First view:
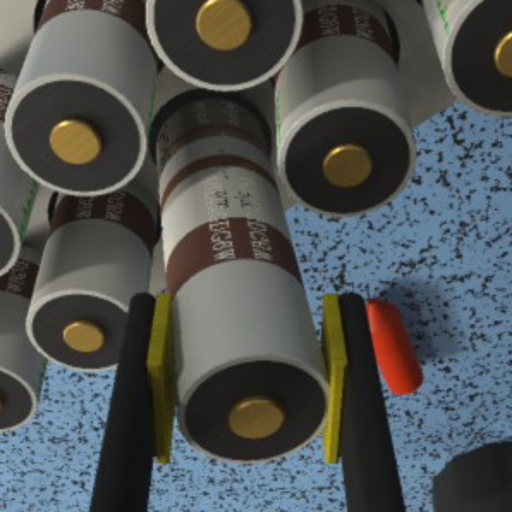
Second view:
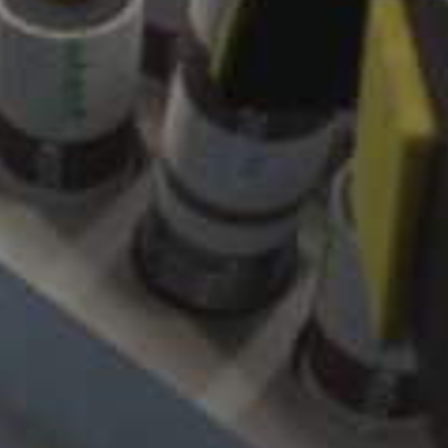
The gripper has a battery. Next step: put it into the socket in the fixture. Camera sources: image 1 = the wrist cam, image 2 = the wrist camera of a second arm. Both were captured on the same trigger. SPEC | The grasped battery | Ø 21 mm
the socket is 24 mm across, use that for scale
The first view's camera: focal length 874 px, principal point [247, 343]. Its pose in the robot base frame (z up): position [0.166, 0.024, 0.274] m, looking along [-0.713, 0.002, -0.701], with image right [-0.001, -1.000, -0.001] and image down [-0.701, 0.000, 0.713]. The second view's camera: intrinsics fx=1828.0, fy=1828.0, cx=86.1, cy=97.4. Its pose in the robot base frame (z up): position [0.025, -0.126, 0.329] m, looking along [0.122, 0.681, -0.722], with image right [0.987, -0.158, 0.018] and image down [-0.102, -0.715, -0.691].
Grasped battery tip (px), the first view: [210, 148]
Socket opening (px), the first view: [210, 144]
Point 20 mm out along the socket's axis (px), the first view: [206, 207]
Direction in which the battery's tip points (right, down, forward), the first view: [-0.12, -0.66, 0.74]
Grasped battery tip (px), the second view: [214, 246]
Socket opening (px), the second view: [214, 251]
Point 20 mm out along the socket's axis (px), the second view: [225, 156]
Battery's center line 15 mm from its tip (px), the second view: [231, 185]
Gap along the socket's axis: 1.4 mm
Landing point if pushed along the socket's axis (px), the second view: [214, 252]
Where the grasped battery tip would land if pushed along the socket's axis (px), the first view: [211, 144]

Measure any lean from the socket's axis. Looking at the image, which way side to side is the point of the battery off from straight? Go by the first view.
Left

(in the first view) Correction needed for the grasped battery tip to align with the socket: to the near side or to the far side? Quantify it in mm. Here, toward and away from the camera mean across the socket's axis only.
Near side, 0.1 mm

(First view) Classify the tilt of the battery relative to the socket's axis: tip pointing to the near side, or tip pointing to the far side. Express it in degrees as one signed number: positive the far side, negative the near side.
4

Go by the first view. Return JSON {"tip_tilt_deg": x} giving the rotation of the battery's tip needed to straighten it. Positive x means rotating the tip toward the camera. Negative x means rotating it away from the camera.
{"tip_tilt_deg": 4}

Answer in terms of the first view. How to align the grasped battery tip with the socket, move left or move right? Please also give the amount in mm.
Left, 0.2 mm

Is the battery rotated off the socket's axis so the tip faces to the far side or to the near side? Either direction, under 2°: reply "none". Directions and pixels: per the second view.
Far side
